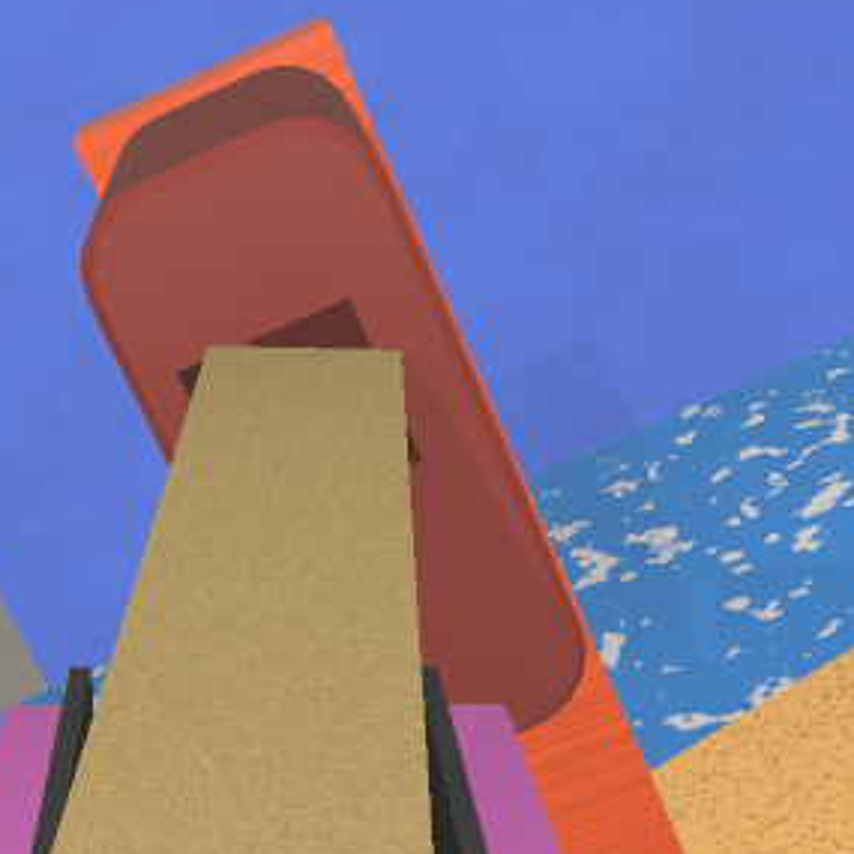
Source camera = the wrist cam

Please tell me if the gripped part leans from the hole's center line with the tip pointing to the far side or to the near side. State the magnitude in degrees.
1 deg to the near side
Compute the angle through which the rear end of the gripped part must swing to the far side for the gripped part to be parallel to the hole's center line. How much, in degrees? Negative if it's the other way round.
-1
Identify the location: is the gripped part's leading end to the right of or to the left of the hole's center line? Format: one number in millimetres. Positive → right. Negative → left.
-0.1
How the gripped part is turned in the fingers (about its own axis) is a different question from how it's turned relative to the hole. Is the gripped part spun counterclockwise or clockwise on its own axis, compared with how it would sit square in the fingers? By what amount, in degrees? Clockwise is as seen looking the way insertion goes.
0 deg
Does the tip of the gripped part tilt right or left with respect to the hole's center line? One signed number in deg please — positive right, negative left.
+5
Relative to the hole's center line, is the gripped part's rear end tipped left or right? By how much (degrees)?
5 deg left
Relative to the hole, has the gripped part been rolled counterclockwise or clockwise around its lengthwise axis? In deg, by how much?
24 deg clockwise
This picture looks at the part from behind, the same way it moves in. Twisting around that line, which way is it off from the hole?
Clockwise.
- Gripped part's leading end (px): (302, 438)
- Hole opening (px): (300, 417)
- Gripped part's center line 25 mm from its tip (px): (293, 524)
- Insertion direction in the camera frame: [0.00, -0.29, 0.96]
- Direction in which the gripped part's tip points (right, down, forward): [0.08, -0.32, 0.94]
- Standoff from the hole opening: 6.3 mm
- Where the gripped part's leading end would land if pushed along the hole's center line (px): (300, 421)
